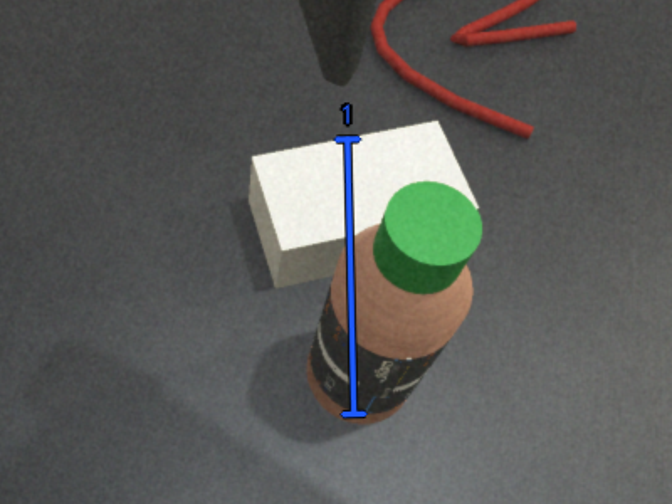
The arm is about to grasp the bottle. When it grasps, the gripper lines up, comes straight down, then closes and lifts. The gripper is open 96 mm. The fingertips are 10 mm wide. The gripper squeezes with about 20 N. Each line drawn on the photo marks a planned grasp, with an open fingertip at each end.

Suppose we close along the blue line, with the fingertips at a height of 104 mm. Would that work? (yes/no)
no
